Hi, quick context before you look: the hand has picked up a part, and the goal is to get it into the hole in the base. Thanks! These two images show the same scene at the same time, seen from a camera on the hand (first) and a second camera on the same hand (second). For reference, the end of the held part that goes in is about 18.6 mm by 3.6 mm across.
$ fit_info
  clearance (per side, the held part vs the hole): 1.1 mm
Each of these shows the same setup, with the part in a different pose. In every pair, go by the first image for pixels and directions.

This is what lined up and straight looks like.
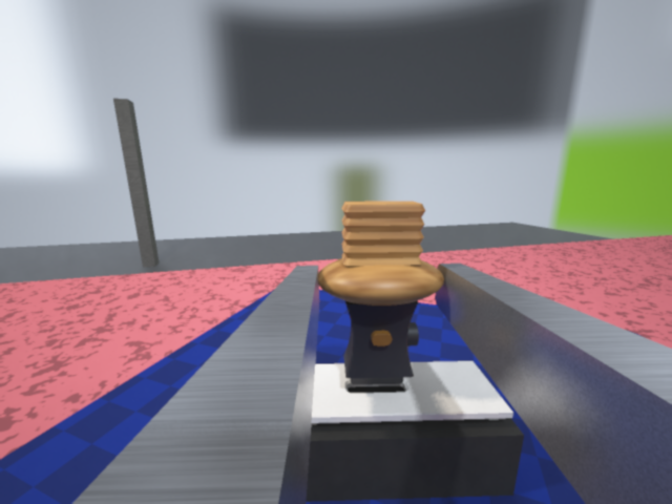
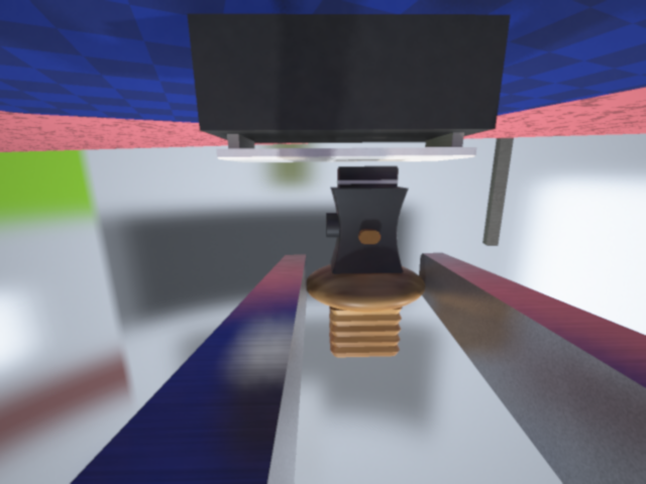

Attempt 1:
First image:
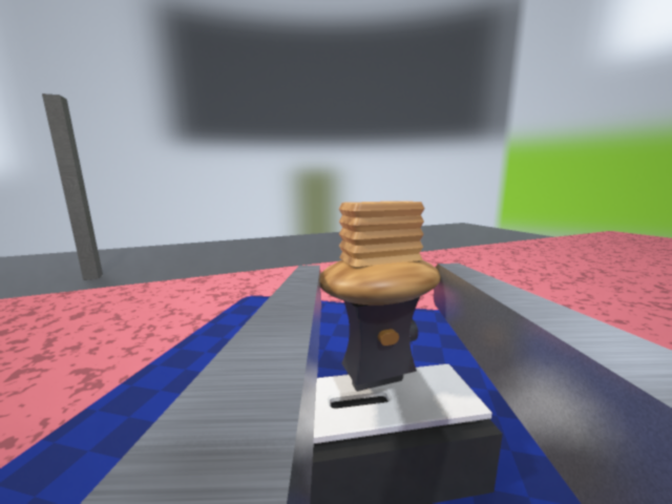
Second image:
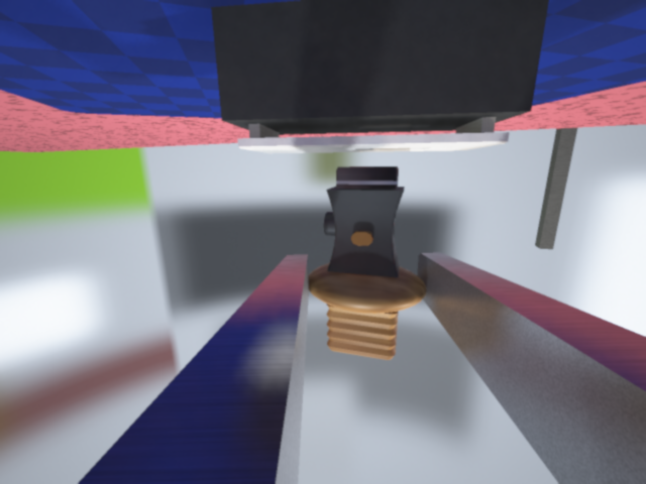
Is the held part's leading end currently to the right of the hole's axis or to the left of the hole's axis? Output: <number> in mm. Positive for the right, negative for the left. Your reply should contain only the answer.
6

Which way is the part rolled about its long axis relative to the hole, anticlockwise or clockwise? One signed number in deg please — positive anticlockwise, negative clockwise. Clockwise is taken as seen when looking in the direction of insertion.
9

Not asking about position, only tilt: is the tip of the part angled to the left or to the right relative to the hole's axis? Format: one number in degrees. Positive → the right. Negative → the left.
0

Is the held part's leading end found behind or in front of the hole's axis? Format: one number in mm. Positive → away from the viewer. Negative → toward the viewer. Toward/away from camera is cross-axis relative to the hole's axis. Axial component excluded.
2

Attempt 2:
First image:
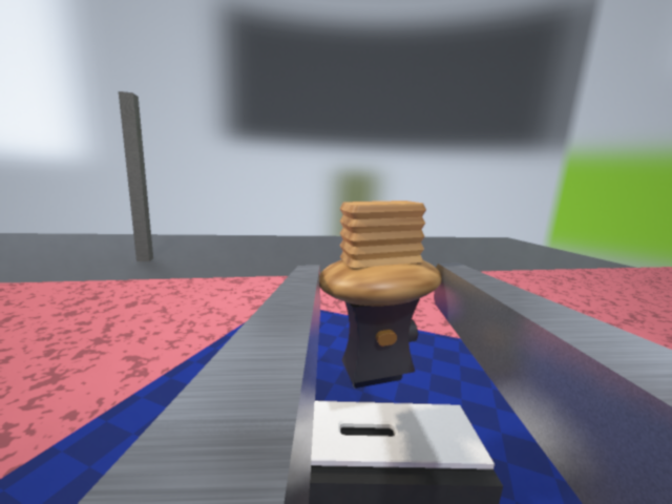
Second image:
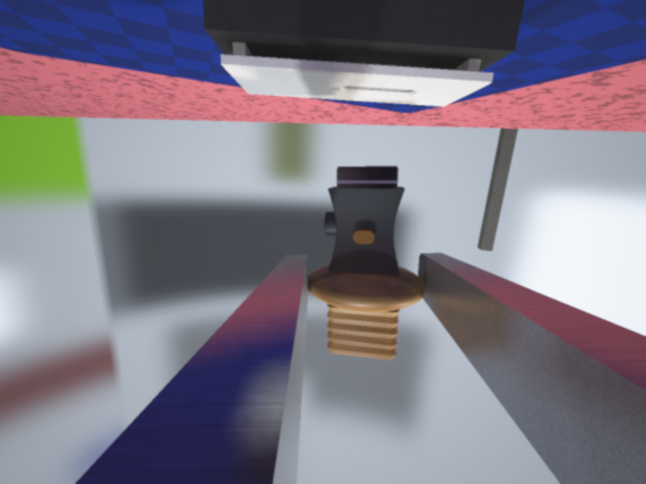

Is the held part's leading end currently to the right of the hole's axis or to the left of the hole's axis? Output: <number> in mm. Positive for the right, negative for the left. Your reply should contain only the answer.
2

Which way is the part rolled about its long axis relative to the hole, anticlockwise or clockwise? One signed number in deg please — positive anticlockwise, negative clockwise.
13

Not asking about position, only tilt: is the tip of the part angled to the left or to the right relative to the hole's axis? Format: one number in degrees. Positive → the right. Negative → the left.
3

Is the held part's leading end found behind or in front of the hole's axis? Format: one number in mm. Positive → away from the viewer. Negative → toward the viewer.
-1

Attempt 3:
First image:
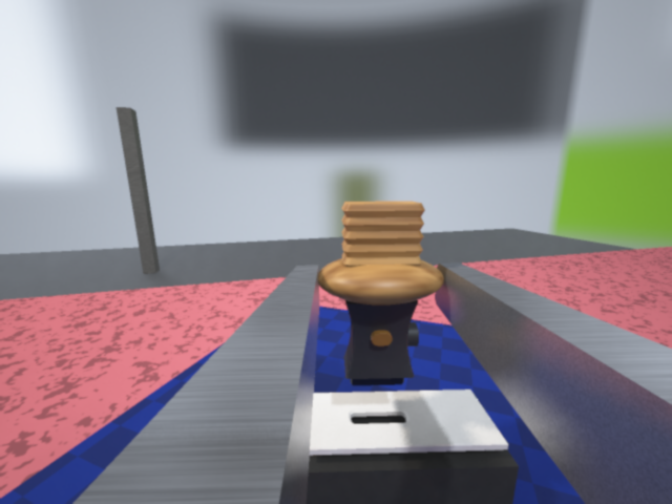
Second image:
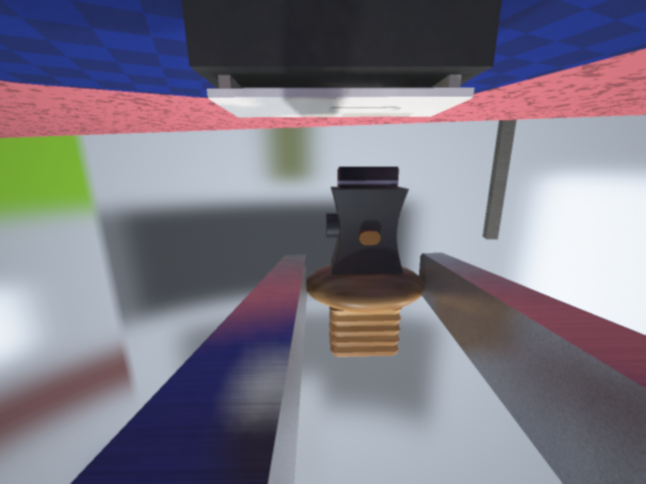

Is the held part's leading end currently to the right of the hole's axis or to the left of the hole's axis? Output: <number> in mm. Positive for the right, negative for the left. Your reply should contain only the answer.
-1

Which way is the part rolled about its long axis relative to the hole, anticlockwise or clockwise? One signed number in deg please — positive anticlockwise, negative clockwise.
0

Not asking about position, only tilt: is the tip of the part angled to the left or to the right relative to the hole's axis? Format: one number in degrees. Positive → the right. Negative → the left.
0

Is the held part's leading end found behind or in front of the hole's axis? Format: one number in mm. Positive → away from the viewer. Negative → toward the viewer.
-3

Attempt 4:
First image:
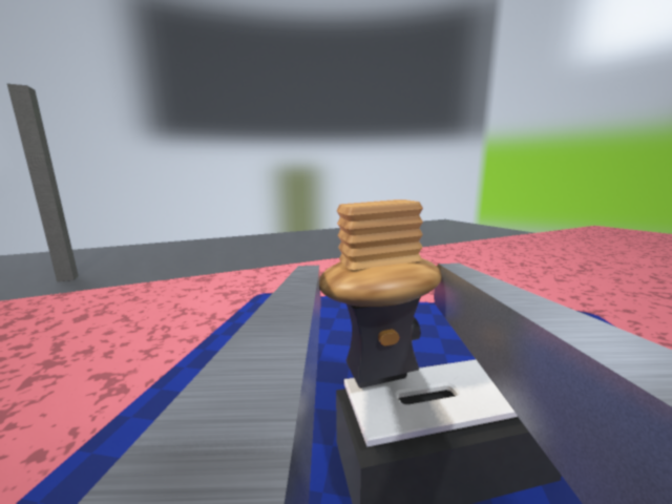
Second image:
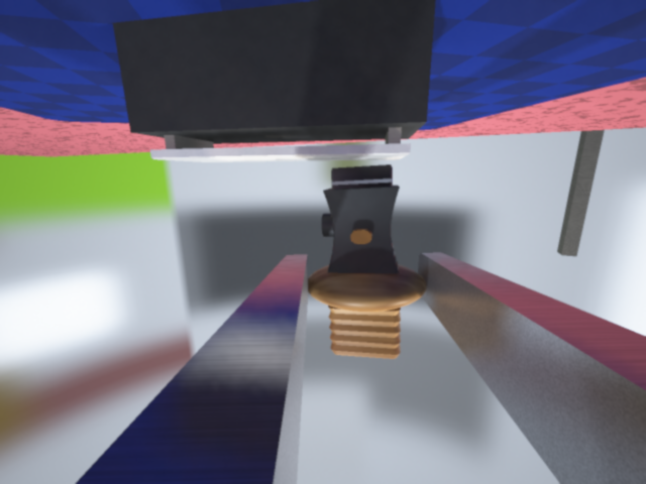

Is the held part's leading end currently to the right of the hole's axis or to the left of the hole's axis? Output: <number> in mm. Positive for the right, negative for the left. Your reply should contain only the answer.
-16

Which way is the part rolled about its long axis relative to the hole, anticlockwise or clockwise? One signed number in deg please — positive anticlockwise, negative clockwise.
2

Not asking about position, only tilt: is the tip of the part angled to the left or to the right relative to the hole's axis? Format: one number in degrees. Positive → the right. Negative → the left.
2

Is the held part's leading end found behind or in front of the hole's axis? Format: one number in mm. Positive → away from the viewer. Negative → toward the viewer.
0
